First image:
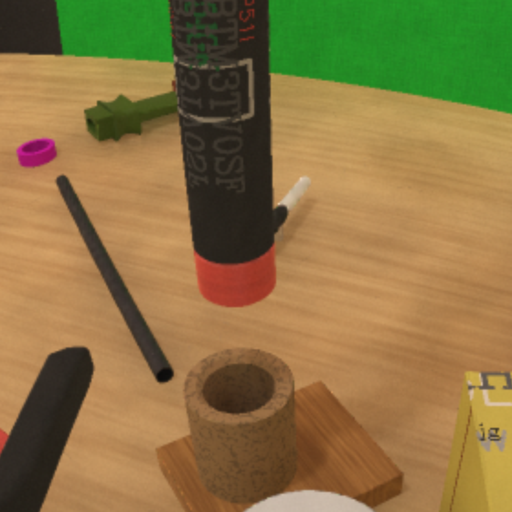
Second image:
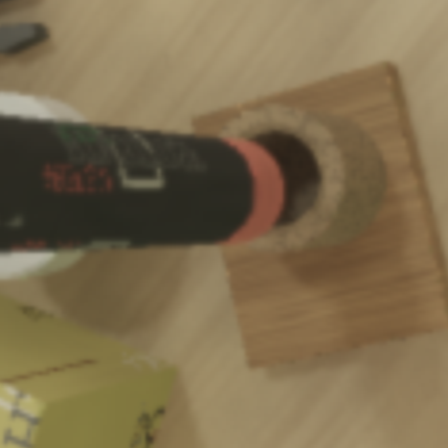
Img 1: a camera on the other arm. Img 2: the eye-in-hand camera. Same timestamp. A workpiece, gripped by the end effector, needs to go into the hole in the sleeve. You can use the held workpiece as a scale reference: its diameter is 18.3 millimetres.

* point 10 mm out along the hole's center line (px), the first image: (235, 353)
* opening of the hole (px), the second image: (271, 179)
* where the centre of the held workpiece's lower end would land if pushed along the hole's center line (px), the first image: (245, 372)
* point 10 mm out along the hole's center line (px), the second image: (253, 178)
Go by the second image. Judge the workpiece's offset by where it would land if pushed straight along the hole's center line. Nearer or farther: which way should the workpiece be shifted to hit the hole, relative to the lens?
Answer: Farther
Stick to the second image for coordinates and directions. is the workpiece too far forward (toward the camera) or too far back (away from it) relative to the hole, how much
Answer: too far forward, 3.4 mm
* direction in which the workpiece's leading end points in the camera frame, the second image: [0.50, 0.01, 0.86]
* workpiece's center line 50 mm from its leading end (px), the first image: (223, 87)
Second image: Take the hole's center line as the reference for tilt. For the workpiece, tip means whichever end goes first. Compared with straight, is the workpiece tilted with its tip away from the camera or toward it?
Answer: It's tilted with its tip toward the camera.
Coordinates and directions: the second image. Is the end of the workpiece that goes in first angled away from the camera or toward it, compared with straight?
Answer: toward
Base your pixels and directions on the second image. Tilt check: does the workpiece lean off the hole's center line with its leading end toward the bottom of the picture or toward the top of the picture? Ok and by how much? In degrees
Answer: down, 0.8 degrees
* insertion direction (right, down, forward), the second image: [0.45, 0.00, 0.89]
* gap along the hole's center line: 27.8 mm
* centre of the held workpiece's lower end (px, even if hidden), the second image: (237, 191)
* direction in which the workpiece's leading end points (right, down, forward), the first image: [-0.05, 0.67, 0.74]
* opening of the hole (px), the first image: (238, 383)
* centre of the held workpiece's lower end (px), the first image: (237, 284)
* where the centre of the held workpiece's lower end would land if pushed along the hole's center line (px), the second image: (288, 191)
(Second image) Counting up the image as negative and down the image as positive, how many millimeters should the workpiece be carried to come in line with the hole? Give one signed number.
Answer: -2.5 mm
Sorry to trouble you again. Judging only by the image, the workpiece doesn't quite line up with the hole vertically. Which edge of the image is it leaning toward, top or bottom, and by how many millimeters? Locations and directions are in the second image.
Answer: Bottom, 2.5 mm
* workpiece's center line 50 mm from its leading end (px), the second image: (96, 187)
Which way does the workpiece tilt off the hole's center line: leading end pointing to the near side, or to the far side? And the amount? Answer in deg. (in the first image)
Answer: far side, 3.6 degrees
